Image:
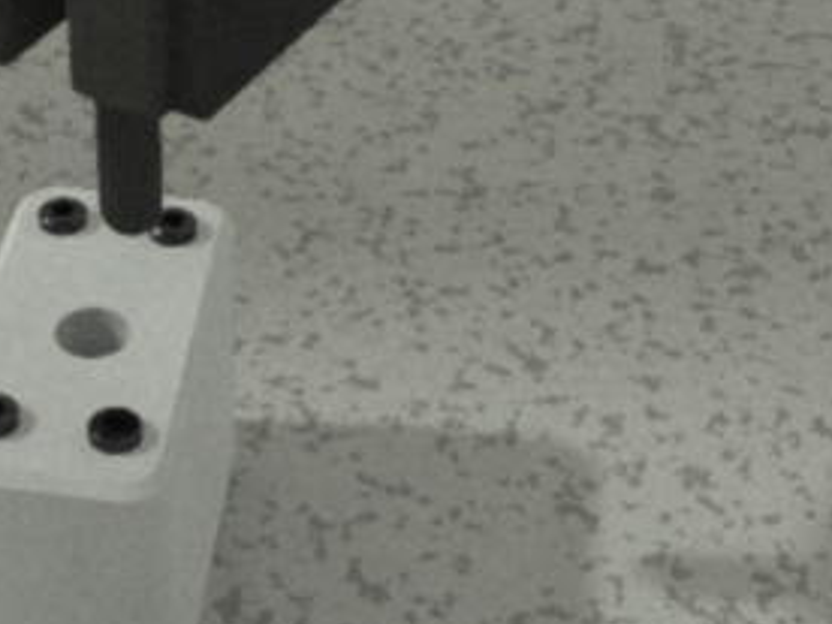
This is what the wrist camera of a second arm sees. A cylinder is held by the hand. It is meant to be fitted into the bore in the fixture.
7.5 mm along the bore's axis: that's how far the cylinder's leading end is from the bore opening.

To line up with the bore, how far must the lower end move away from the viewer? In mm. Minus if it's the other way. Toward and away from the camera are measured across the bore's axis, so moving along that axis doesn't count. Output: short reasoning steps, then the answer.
Lower end at [131, 229], bore at [92, 332]
Gap along the axis ≈ 7.5 mm
Pushed straight in, it lands at [134, 306]
Its miss has a component of 24.6 px away from the viewer
Scale that way ≈ 8.43 px/mm
Offset = 24.6 / 8.43 = 2.9 mm
So: -2.9
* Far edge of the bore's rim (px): [91, 307]
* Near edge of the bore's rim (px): [93, 358]
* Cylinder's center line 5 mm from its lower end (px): [130, 175]
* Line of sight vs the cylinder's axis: 52°
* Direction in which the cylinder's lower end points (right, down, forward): [0.06, 0.83, 0.56]
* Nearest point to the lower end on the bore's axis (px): [88, 255]
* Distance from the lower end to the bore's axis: 4.4 mm
